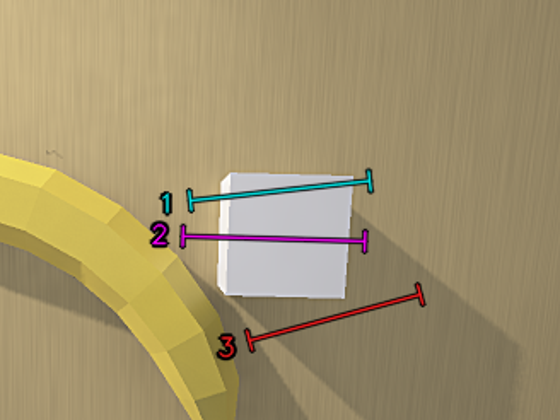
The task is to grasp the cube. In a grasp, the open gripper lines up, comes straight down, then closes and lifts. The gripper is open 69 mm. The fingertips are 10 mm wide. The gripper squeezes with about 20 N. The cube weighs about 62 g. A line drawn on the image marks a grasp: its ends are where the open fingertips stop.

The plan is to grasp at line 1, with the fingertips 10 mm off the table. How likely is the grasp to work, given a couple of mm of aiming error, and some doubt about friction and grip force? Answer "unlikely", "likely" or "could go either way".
likely
